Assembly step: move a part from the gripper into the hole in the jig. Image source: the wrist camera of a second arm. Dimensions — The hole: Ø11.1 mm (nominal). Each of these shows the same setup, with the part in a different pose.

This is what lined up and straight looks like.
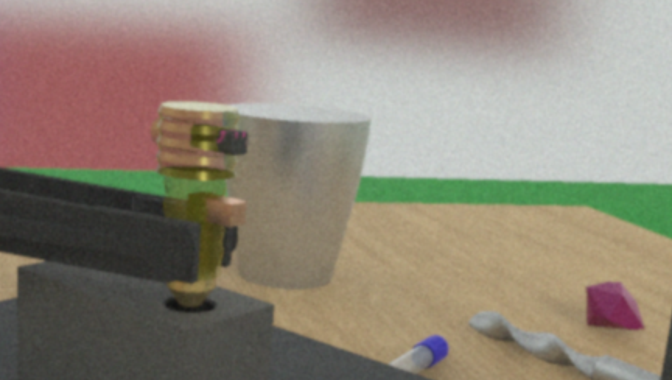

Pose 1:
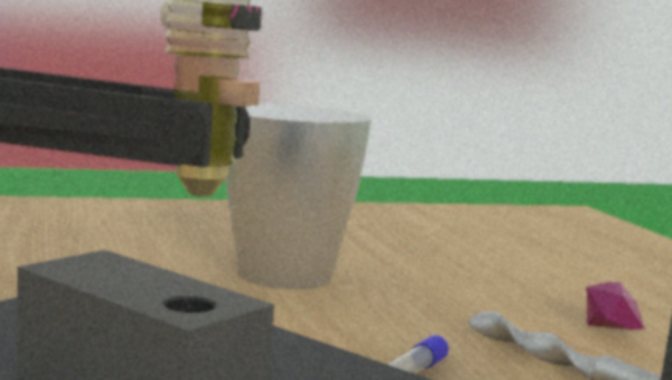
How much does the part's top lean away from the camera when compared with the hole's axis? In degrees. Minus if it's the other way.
0
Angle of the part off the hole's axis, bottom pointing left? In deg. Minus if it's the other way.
0
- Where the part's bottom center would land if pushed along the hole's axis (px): (195, 306)

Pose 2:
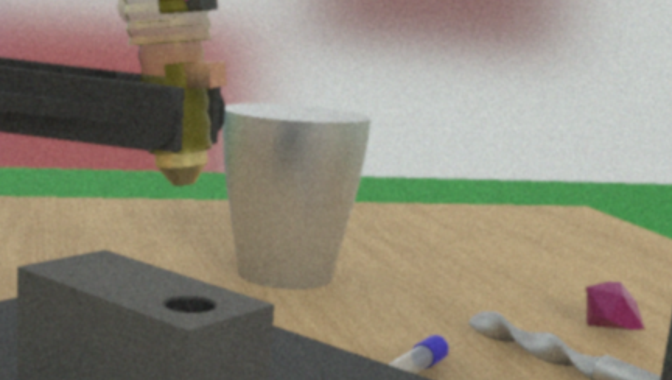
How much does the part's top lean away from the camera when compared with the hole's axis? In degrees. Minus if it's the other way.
+1
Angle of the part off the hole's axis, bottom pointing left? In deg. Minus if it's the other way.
-8
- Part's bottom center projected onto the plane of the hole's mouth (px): (177, 307)

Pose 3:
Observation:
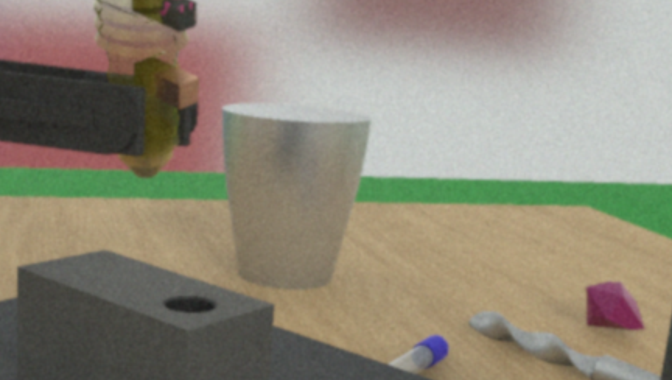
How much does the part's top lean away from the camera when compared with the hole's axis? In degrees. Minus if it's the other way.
-22
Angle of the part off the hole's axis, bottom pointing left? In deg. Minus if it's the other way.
-2
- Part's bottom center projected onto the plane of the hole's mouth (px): (140, 312)

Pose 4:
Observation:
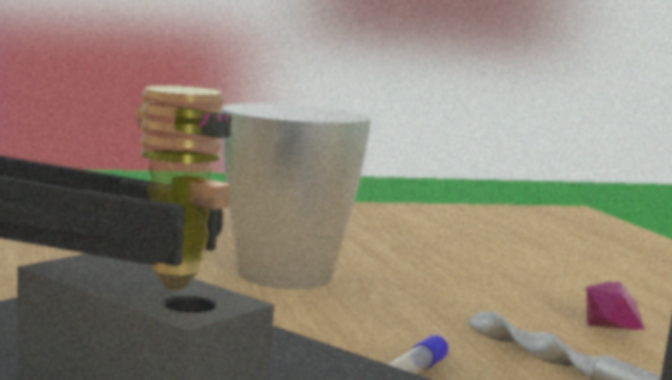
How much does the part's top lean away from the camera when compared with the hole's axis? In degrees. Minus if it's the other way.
0
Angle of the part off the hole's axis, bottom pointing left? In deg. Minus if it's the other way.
0
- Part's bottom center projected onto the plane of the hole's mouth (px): (174, 299)

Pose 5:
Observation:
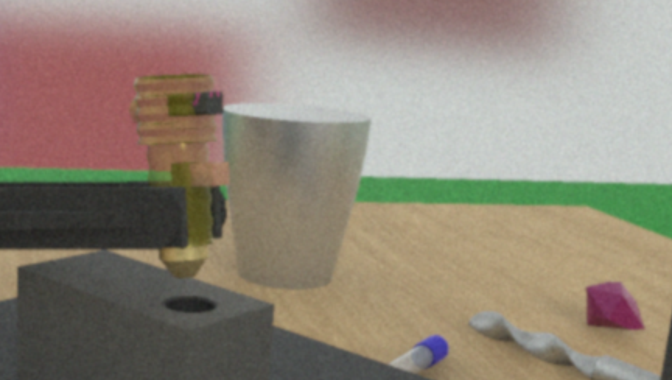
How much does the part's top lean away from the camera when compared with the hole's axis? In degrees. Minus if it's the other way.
+7
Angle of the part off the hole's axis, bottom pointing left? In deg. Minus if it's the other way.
-6
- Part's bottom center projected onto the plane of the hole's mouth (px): (183, 302)

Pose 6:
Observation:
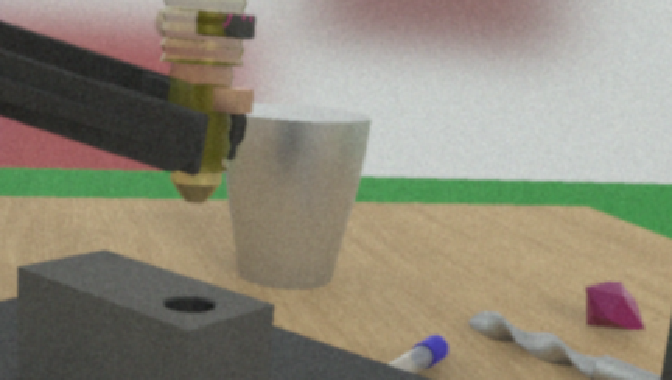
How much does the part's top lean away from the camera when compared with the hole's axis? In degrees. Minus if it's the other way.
0
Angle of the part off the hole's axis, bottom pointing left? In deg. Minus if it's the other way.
0
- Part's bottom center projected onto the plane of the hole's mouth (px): (190, 304)
